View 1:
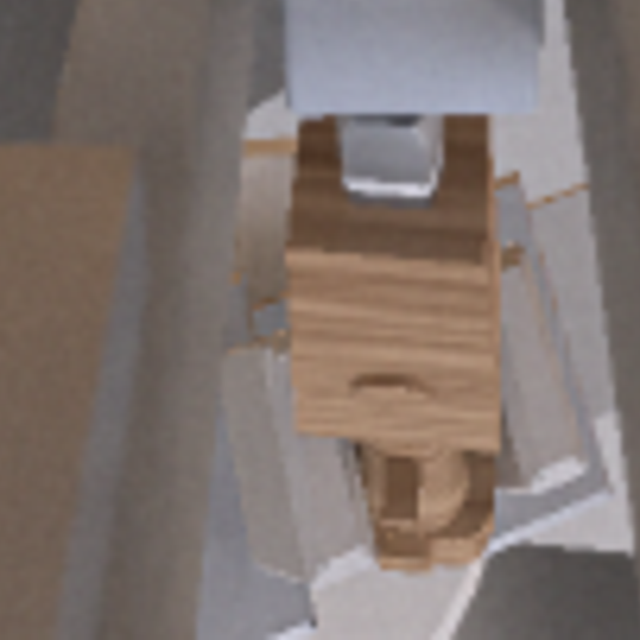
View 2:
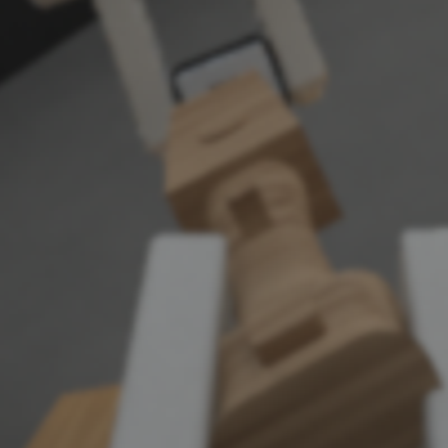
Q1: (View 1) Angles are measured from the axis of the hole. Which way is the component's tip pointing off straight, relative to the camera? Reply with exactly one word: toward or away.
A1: toward

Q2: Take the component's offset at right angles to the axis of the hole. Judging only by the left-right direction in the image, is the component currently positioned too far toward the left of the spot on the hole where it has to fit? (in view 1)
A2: Yes

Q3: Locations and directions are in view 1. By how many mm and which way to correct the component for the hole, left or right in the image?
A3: 1 mm right

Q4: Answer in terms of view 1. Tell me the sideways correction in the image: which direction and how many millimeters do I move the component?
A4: Right, 1 mm
